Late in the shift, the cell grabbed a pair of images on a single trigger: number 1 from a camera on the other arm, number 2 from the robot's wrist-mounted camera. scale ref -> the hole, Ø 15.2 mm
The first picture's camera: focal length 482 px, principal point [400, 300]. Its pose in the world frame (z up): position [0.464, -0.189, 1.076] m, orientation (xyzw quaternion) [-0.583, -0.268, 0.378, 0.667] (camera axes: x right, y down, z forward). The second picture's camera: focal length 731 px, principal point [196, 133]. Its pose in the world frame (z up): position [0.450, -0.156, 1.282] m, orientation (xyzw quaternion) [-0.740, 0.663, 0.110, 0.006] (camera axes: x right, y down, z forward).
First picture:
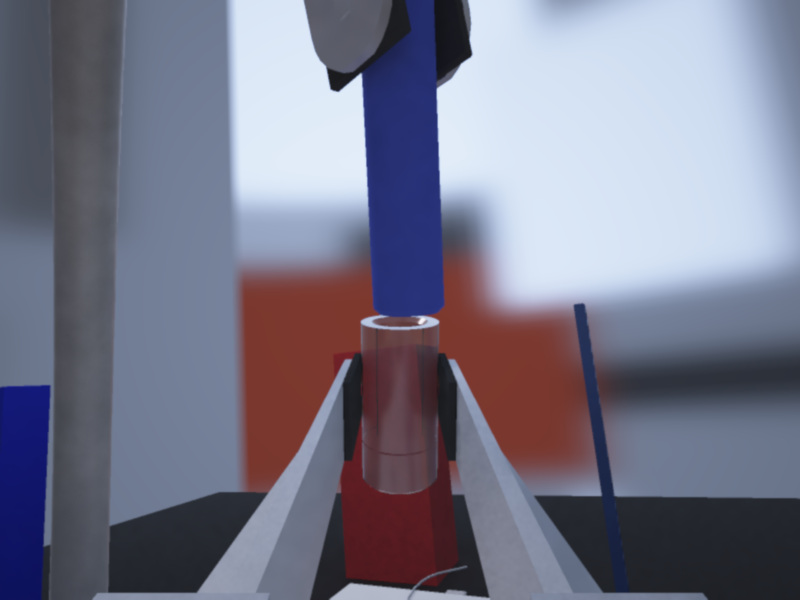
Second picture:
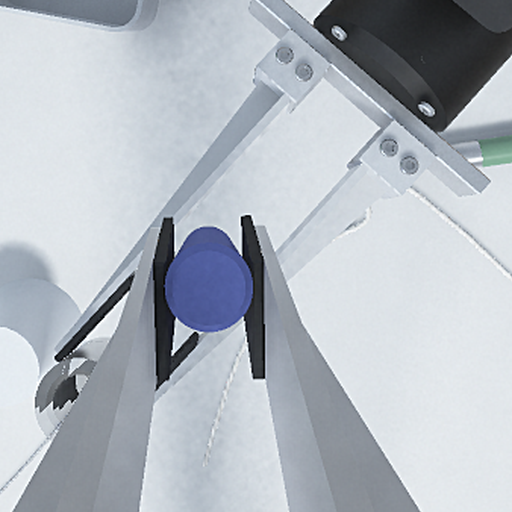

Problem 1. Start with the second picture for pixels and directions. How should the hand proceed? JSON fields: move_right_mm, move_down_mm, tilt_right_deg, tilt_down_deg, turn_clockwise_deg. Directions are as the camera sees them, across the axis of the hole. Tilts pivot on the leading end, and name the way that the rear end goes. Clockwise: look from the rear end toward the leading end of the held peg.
{"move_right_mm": -36.9, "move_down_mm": 42.5, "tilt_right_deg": 0, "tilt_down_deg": -4, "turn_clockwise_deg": 0}
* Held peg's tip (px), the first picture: [409, 312]
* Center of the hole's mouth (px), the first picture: [399, 321]
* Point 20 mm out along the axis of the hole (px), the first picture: [399, 258]
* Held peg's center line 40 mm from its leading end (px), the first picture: [400, 106]
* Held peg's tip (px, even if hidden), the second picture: [208, 252]
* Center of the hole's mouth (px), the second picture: [78, 403]
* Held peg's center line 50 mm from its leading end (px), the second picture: [208, 268]
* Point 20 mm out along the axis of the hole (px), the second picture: [64, 419]
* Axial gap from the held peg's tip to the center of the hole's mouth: 12.7 mm
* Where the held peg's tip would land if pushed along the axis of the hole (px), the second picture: [208, 251]
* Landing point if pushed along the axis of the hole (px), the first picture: [408, 373]
